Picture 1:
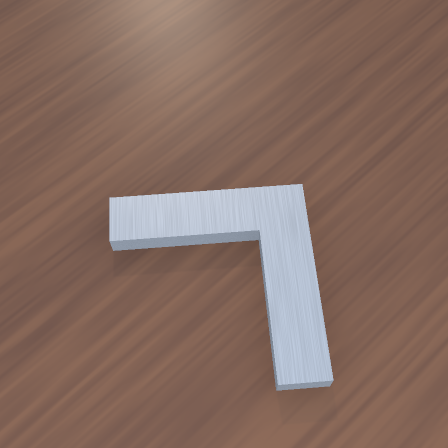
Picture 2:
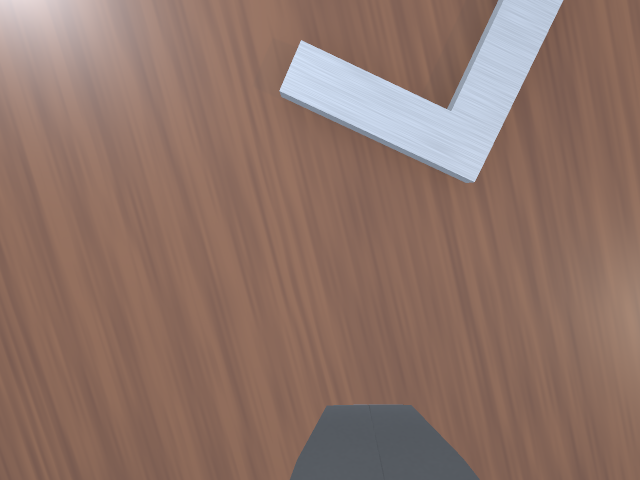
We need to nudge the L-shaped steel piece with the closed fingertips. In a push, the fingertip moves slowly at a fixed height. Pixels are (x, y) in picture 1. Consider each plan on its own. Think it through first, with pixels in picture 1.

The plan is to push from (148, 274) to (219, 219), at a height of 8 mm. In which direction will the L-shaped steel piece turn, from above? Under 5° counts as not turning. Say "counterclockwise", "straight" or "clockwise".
Center of mass: (243, 253)
Looking along the push, its line passes 24 mm left of the center of mass.
Pushing on the left turns it clockwise.
Answer: clockwise

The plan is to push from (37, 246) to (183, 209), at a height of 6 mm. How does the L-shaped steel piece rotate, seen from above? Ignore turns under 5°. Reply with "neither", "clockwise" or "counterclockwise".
Center of mass: (243, 253)
Looking along the push, its line passes 36 mm left of the center of mass.
Pushing on the left turns it clockwise.
Answer: clockwise

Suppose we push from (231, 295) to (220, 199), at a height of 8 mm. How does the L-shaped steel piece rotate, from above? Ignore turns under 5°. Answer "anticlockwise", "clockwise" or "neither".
Center of mass: (243, 253)
Looking along the push, its line passes 9 mm left of the center of mass.
Pushing on the left turns it clockwise.
Answer: clockwise

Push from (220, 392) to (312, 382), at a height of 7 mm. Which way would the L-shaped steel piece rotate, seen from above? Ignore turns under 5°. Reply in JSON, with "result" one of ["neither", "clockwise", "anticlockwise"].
Center of mass: (243, 253)
Looking along the push, its line passes 73 mm right of the center of mass.
Pushing on the right turns it counterclockwise.
Answer: {"result": "anticlockwise"}

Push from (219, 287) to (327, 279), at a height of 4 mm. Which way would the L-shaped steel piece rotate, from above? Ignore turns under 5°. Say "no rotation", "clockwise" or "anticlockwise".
Center of mass: (243, 253)
Looking along the push, its line passes 18 mm right of the center of mass.
Pushing on the right turns it counterclockwise.
Answer: anticlockwise

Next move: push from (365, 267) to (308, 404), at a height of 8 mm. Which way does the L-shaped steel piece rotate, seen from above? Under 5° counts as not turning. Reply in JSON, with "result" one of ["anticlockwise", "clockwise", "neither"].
Center of mass: (243, 253)
Looking along the push, its line passes 62 mm left of the center of mass.
Pushing on the left turns it clockwise.
Answer: {"result": "clockwise"}

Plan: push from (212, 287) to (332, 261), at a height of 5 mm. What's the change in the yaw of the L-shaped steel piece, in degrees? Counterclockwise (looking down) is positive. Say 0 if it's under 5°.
Center of mass: (243, 253)
Looking along the push, its line passes 15 mm right of the center of mass.
Pushing on the right turns it counterclockwise.
Answer: 25

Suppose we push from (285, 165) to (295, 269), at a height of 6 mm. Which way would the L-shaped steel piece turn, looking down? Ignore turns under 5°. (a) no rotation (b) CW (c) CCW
Center of mass: (243, 253)
Looking along the push, its line passes 27 mm left of the center of mass.
Pushing on the left turns it clockwise.
Answer: b
